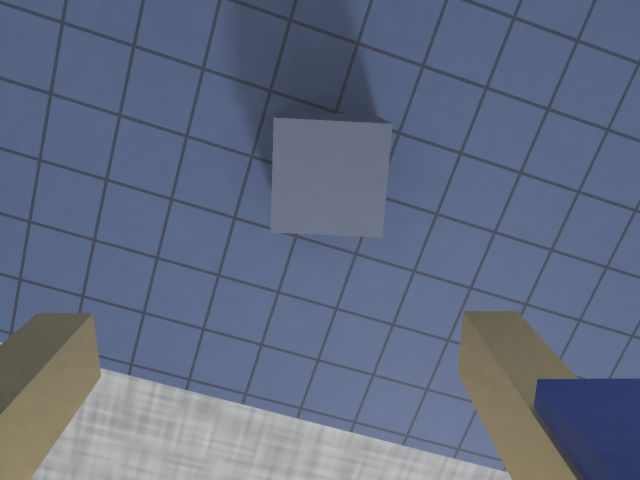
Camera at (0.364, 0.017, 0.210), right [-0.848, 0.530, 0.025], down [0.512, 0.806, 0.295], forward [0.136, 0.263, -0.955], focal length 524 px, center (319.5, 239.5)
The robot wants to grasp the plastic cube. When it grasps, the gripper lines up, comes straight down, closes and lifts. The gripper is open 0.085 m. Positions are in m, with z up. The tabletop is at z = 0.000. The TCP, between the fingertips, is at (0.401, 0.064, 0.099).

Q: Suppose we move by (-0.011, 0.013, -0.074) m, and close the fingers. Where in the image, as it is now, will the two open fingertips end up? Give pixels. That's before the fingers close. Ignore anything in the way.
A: (220, 259) and (446, 258)

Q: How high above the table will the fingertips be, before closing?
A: 0.025 m

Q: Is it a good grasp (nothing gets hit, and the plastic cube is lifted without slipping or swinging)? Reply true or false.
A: false

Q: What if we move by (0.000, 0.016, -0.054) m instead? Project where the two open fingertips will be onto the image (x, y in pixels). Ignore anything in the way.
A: (187, 302) and (437, 301)

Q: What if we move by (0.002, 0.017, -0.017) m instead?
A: (156, 363) and (465, 361)

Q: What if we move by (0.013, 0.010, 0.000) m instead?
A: (81, 401) and (431, 398)

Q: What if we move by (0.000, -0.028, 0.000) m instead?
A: (14, 246) and (401, 246)
